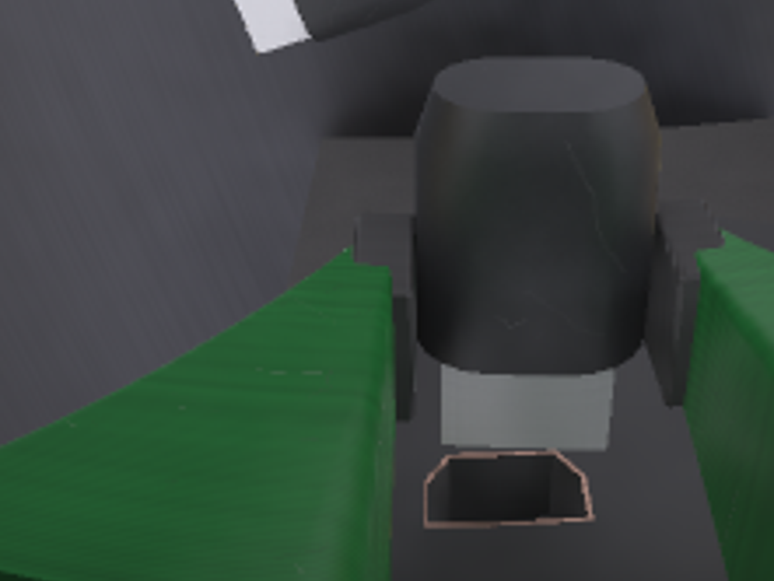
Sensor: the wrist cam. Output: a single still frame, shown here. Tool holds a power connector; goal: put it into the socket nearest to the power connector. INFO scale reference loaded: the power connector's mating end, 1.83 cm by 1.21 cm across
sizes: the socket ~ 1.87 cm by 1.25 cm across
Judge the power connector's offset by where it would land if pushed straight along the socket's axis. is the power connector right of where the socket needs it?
yes
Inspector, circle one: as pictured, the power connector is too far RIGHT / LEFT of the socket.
Right
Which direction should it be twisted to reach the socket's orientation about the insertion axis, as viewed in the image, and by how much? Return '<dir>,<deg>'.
counterclockwise,7
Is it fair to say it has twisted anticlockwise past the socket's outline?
No
